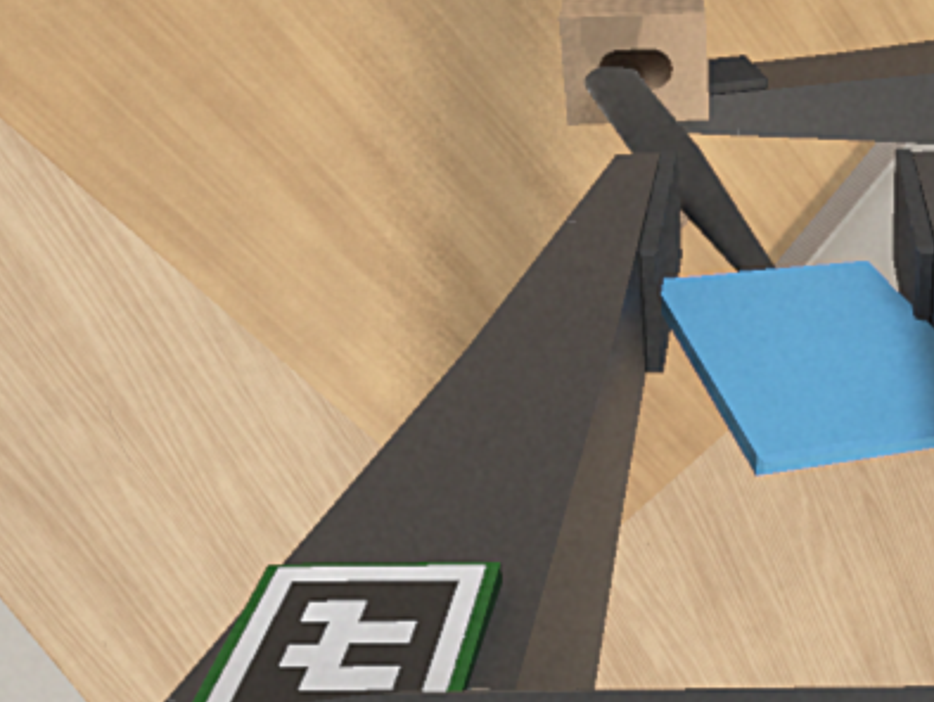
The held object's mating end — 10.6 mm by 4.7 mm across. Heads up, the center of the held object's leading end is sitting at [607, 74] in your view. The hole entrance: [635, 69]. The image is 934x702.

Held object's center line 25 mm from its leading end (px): [641, 119]
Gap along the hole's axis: 2.1 mm
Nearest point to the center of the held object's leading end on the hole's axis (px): [635, 73]
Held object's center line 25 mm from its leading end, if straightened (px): [602, 121]
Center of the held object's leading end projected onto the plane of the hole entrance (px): [607, 71]
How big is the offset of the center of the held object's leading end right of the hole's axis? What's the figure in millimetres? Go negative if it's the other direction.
-5.4
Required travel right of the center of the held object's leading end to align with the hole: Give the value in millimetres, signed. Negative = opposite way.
5.4
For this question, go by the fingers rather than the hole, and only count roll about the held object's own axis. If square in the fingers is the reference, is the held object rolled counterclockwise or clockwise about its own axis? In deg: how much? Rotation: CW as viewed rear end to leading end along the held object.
5.9° clockwise
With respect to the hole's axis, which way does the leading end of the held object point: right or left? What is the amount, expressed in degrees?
15.2° left
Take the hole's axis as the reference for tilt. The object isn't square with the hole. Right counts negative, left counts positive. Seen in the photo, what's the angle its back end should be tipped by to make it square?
15.2°
